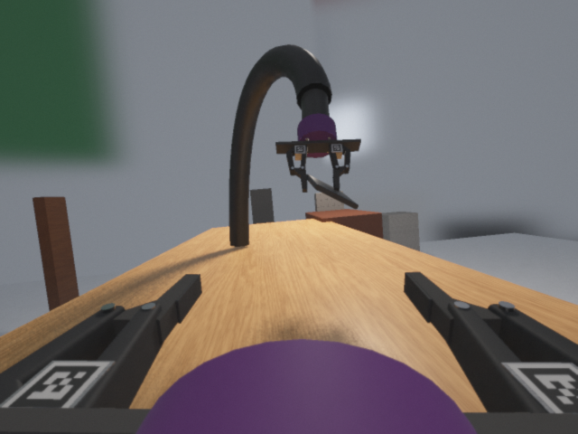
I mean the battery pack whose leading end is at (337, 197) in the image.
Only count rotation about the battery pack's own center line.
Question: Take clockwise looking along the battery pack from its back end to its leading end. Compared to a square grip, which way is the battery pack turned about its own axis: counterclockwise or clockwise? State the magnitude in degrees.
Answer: 29 degrees counterclockwise

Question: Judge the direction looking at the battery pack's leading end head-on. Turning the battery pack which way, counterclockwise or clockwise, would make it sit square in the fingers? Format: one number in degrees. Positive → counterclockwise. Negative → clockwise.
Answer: 29
